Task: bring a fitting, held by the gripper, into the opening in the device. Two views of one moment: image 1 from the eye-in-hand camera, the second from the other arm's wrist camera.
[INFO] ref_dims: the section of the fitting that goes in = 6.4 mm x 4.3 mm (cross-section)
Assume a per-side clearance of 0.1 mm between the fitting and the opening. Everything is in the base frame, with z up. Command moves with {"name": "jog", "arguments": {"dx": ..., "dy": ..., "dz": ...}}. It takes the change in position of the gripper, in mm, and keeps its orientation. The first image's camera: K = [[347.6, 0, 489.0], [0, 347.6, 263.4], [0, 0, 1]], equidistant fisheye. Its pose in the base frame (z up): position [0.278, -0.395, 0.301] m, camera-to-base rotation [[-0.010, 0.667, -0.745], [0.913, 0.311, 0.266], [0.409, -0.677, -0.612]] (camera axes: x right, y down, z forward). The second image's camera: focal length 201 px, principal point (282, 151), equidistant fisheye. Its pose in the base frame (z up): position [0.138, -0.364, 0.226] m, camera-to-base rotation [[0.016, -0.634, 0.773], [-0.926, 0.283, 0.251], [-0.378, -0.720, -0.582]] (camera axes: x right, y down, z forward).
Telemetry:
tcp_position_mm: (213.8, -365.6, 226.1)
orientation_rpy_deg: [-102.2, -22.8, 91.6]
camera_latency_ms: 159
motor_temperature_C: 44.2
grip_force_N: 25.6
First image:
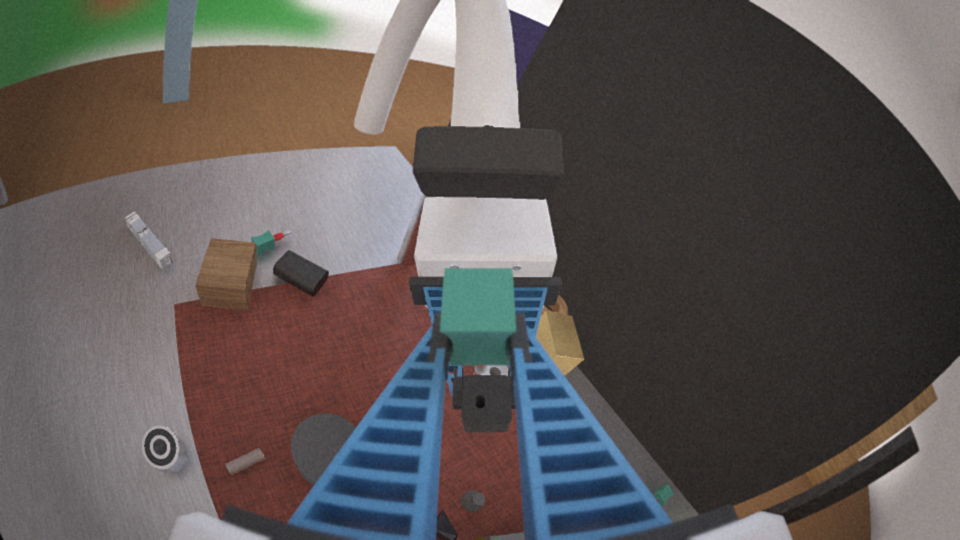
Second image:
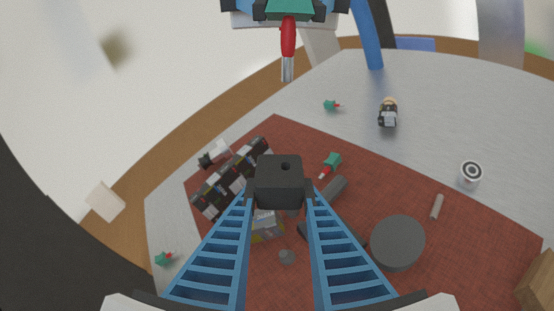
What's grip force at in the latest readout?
25.6 N
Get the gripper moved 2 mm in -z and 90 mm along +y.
{"name": "jog", "arguments": {"dx": 0.0, "dy": 90.0, "dz": -2.0}}
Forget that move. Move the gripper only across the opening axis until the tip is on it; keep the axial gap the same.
{"name": "jog", "arguments": {"dx": -1.4, "dy": -0.2, "dz": 0.1}}
